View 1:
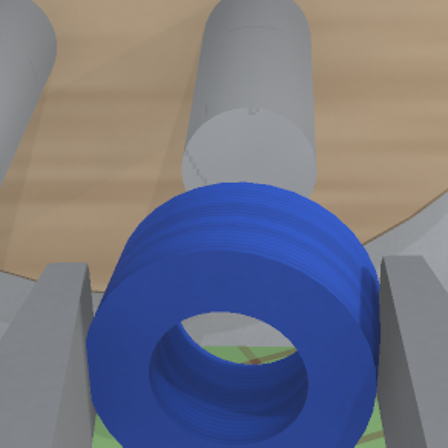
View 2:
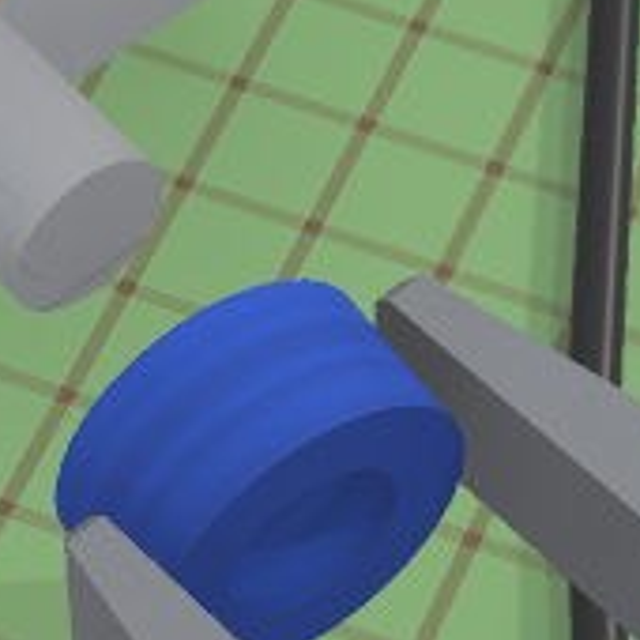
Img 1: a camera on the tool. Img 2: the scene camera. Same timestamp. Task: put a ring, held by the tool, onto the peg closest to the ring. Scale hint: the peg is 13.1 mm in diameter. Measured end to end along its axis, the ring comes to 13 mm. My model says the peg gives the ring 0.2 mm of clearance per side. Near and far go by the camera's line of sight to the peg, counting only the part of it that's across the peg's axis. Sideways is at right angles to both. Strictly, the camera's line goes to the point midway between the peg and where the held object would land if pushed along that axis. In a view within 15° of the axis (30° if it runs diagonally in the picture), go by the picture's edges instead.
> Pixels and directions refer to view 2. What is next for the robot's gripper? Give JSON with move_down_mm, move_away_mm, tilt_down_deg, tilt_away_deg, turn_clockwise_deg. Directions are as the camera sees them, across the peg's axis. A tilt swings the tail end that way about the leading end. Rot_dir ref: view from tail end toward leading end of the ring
{"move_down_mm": -2.9, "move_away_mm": -6.9, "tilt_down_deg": -5, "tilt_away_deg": 2, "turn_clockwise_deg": 0}
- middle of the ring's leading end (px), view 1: (246, 303)
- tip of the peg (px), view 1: (249, 171)
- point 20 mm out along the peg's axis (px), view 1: (242, 274)
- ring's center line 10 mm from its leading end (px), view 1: (232, 363)
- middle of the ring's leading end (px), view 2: (206, 413)
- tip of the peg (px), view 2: (89, 236)
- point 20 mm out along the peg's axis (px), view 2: (280, 423)
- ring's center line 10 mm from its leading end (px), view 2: (290, 515)
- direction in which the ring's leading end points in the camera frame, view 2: [-0.56, -0.64, 0.52]
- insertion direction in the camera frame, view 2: [-0.64, -0.60, 0.49]
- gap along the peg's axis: 12 mm
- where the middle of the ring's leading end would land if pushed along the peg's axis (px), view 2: (94, 301)
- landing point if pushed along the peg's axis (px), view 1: (250, 240)
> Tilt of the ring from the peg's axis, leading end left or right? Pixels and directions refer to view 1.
right
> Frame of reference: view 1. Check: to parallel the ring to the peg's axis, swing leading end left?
yes
